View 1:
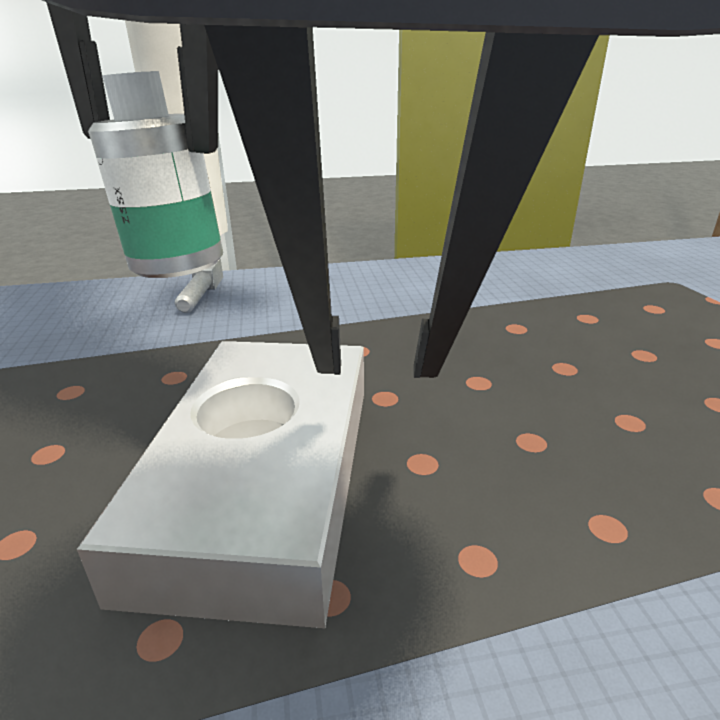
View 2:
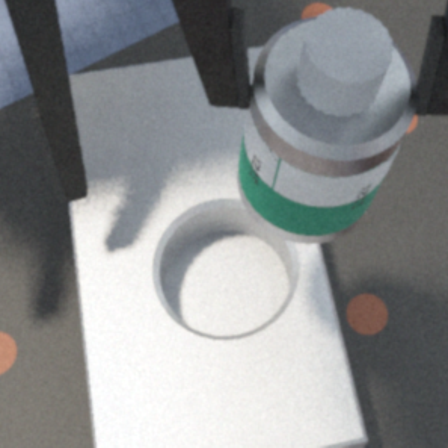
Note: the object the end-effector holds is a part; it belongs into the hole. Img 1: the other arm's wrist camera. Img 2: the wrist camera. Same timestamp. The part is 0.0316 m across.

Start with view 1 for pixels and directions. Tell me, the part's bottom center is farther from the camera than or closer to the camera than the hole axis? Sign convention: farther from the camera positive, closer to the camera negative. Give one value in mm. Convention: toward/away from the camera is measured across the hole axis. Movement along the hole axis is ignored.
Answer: +10.0

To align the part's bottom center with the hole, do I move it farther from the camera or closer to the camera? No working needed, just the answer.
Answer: Closer

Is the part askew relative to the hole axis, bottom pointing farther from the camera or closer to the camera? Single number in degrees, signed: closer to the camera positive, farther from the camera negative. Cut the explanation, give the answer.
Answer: +2

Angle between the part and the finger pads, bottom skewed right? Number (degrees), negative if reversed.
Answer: +7

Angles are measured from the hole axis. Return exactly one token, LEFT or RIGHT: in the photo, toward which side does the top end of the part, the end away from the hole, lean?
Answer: LEFT

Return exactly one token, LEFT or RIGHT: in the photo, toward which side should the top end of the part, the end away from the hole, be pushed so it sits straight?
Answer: RIGHT
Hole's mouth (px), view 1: [245, 405]
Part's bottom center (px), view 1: [178, 264]
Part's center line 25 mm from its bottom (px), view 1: [159, 190]
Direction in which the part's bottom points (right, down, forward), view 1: [0.08, 0.88, 0.47]
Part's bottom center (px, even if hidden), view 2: [304, 182]
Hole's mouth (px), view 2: [226, 266]
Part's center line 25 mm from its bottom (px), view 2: [320, 132]
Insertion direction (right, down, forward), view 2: [-0.07, 0.51, 0.86]
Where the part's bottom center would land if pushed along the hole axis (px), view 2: [291, 264]
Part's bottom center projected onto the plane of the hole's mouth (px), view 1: [203, 398]

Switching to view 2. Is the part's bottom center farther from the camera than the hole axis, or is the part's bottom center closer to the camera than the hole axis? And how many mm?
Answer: 1.7 mm farther

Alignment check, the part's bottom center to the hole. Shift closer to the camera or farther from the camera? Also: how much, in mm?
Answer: 1.7 mm closer
